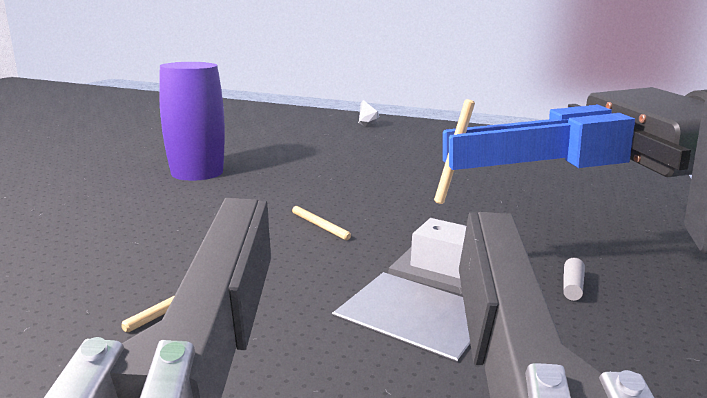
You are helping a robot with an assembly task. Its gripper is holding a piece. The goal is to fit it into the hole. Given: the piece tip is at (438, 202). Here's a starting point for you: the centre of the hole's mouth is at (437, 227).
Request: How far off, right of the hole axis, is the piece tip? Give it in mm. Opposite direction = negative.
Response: -1
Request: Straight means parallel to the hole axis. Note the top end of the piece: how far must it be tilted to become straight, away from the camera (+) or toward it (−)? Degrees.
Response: -6°
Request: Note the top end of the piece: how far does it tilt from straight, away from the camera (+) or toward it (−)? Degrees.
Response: 6°
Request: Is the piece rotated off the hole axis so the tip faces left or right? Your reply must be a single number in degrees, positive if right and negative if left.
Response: -12
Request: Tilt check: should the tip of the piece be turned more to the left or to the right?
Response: right
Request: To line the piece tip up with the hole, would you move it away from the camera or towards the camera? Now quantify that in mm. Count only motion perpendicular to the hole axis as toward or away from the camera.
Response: 0 mm
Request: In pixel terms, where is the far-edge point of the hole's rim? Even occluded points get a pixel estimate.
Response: (438, 225)
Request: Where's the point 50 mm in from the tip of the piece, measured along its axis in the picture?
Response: (463, 123)
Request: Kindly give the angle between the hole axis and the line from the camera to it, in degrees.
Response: 67°
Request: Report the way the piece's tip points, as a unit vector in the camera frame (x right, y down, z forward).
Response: [-0.24, 0.93, 0.28]
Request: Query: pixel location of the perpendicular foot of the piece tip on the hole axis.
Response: (440, 202)
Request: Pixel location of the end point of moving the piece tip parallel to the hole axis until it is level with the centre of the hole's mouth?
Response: (436, 227)
